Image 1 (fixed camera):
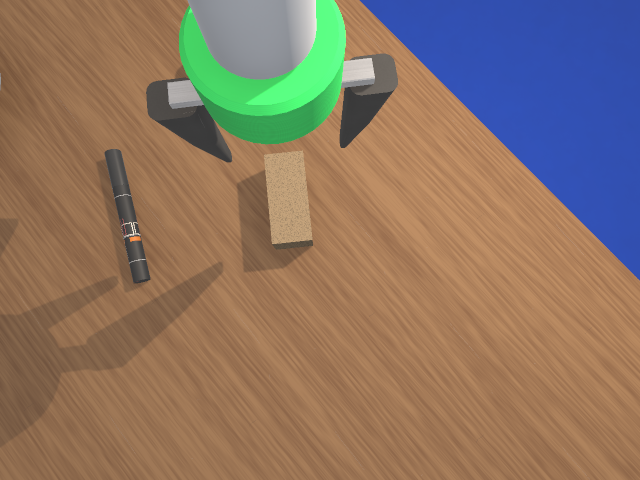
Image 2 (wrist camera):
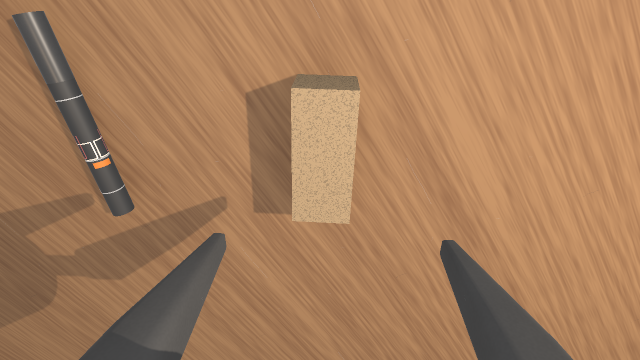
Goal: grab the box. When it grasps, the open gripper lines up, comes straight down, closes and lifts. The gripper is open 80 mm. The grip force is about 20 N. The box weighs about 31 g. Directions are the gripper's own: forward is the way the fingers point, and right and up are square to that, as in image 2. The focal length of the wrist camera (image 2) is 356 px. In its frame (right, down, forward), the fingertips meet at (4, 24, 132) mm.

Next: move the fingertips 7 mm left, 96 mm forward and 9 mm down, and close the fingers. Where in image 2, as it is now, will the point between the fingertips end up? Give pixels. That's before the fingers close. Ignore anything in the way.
(323, 159)

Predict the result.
It's held firmly, and lifts cleanly.

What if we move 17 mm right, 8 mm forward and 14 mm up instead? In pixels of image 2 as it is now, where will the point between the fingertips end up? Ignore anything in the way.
(378, 201)

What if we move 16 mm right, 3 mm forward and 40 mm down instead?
(366, 314)

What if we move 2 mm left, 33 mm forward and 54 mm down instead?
(327, 287)

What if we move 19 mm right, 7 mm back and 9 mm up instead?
(389, 236)

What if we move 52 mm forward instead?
(333, 179)

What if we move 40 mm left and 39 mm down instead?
(237, 313)

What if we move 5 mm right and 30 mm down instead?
(342, 302)

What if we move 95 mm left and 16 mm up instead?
(68, 199)
